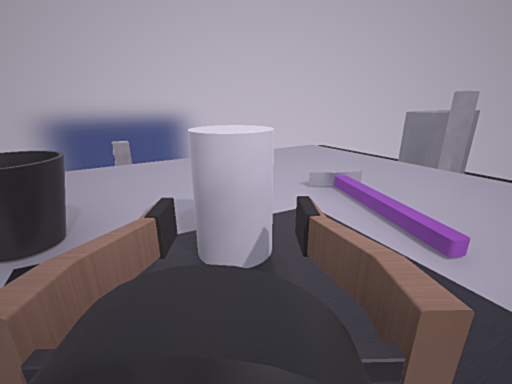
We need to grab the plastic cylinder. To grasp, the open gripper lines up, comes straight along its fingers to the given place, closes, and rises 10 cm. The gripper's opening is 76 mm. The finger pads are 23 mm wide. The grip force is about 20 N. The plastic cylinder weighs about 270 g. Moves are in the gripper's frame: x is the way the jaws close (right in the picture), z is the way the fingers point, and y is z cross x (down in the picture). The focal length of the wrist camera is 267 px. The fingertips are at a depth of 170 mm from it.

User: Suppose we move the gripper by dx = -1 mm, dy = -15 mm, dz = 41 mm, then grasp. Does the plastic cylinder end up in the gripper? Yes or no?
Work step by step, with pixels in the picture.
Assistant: Open fingertips: (187, 176) and (287, 175)
Their height above the table: 65 mm
Way in: clear.
The fingers overlap it by 28 mm from their tips.
Width at the pads: 61 mm
Once gripped, the pads press on it about 10° from head-on.
Weight: about 270 g
Center of mass: (233, 192)
The pads can hold that.
Answer: Yes
